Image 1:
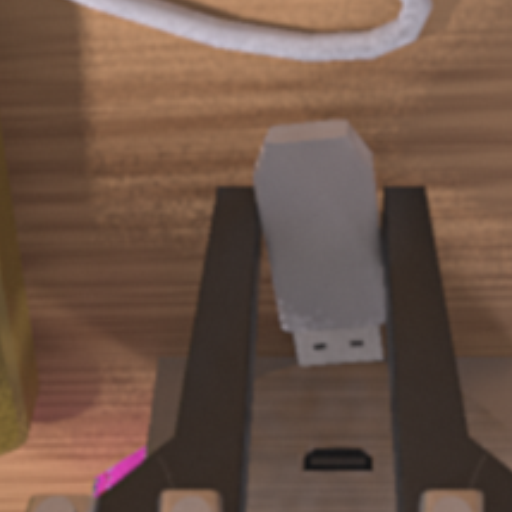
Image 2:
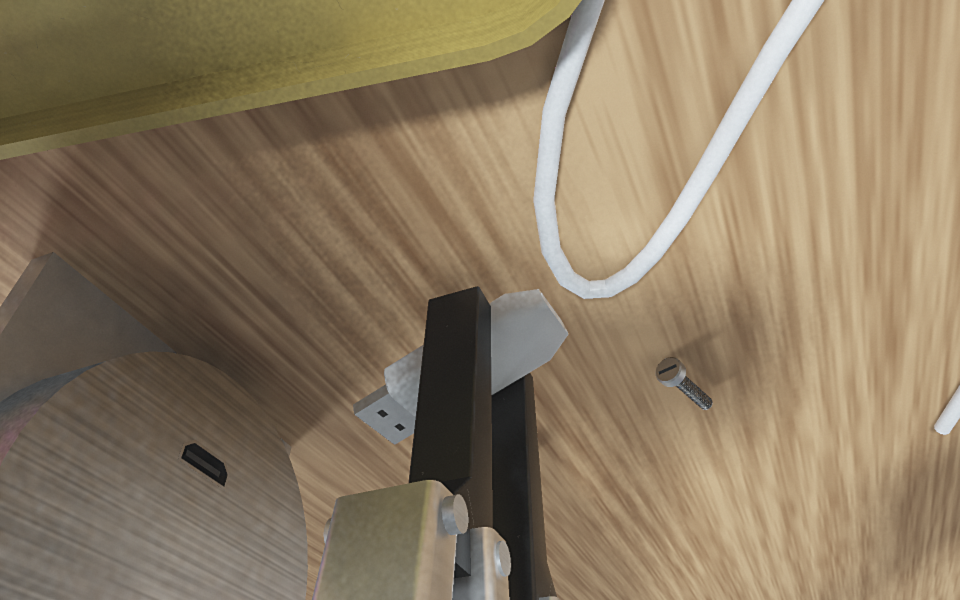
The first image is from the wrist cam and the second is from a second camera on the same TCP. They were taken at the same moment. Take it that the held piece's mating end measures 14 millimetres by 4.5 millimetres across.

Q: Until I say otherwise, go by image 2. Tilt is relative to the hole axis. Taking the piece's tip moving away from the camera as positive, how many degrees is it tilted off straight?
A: -4°
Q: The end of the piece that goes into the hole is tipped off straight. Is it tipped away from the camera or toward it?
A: toward
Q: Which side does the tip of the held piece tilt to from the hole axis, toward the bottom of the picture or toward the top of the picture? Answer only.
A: Down
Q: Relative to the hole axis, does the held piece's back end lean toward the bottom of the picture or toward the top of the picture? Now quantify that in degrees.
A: 18° up
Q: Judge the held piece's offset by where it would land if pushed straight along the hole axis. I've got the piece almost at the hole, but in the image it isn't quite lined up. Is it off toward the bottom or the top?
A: top
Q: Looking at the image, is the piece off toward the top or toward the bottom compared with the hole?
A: It's off toward the top of the image.
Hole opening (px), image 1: [337, 459]
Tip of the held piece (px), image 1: [341, 354]
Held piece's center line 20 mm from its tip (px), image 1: [327, 262]
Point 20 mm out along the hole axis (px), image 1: [339, 417]
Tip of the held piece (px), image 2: [373, 422]
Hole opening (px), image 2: [206, 463]
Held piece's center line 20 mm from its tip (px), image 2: [452, 373]
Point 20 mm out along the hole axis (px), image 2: [280, 446]
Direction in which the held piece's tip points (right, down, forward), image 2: [-0.84, 0.52, 0.15]
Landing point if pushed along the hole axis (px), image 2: [207, 459]
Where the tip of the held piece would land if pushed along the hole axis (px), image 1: [337, 456]
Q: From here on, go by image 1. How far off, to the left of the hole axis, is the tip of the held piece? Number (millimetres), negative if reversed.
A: 0.0
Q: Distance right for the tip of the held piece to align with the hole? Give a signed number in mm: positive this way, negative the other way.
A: 0.0
